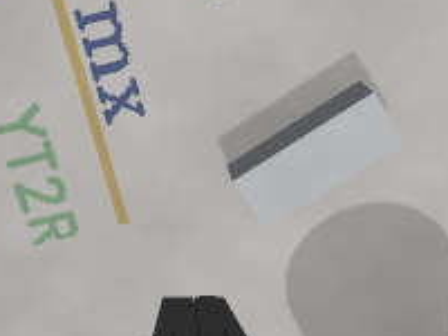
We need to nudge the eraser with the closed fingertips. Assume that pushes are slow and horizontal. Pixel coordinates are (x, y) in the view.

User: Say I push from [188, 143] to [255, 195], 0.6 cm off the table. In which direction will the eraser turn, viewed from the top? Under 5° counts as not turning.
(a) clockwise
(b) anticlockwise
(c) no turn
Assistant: b
